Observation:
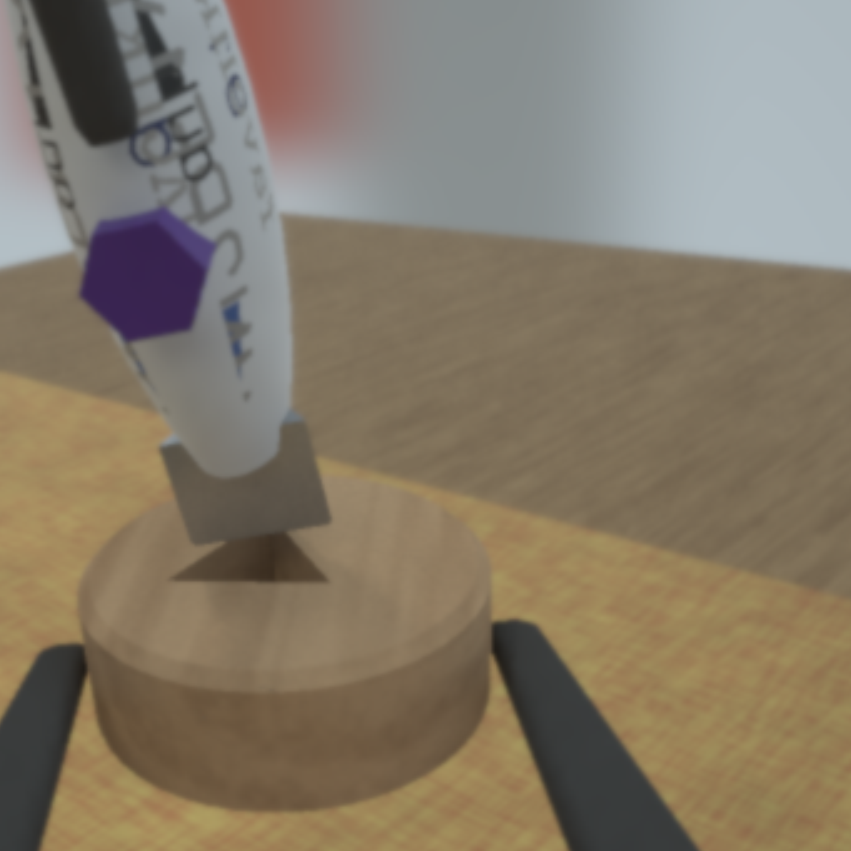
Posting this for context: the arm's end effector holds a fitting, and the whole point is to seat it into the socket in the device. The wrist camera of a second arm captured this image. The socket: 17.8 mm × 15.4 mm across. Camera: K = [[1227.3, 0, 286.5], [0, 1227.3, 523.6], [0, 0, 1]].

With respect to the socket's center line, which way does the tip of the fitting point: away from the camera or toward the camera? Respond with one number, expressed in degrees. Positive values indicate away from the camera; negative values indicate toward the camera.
4
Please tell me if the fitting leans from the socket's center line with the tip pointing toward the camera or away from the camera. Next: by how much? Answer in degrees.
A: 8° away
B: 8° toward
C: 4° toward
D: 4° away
D
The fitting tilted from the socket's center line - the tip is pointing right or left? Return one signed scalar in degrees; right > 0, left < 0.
10
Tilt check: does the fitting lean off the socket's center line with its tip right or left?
right
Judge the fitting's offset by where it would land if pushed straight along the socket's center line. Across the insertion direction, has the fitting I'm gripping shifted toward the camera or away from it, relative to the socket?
It has shifted away from the camera.
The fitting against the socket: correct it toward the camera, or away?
toward the camera
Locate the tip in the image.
(265, 513)
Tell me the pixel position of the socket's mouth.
(255, 557)
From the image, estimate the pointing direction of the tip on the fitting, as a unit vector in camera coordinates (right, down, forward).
[0.24, 0.82, 0.52]
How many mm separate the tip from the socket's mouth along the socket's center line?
4.6 mm
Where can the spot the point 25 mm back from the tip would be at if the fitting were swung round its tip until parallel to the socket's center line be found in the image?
(247, 289)
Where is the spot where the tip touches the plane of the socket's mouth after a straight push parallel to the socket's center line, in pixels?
(268, 550)
